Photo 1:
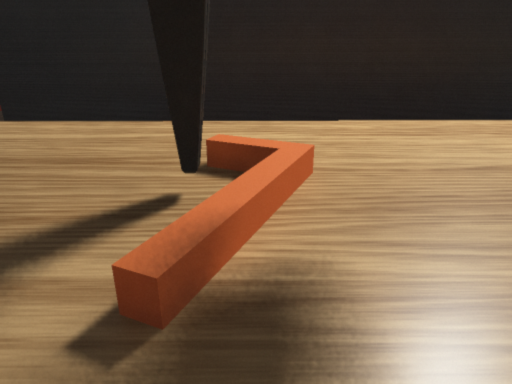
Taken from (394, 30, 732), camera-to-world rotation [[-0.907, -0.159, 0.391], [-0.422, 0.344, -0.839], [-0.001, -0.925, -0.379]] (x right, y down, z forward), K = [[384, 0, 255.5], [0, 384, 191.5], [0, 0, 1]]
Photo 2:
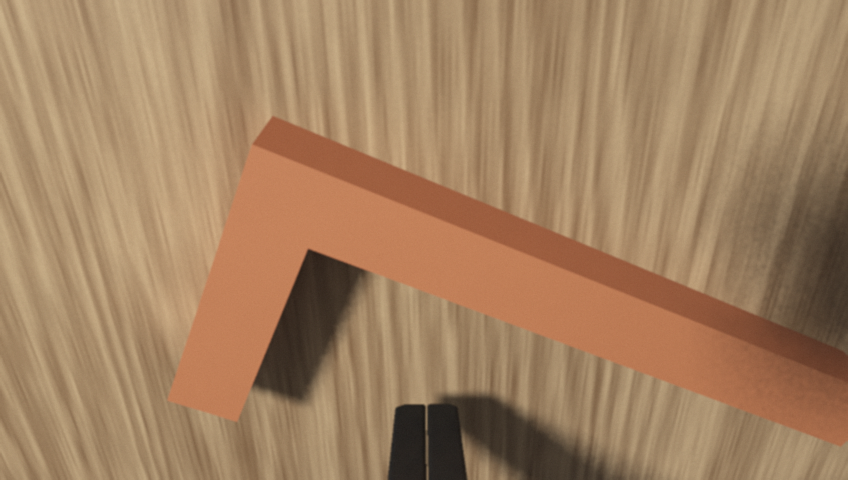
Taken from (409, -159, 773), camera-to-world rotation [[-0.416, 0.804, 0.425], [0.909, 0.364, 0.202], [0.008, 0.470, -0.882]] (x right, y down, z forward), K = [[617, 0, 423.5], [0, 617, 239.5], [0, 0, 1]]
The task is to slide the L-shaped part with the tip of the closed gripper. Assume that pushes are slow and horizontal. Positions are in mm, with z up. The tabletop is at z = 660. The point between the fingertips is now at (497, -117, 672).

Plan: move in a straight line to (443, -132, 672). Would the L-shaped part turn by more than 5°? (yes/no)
yes

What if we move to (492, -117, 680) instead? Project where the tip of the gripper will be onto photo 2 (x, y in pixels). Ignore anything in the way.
(438, 423)

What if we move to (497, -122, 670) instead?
(406, 400)
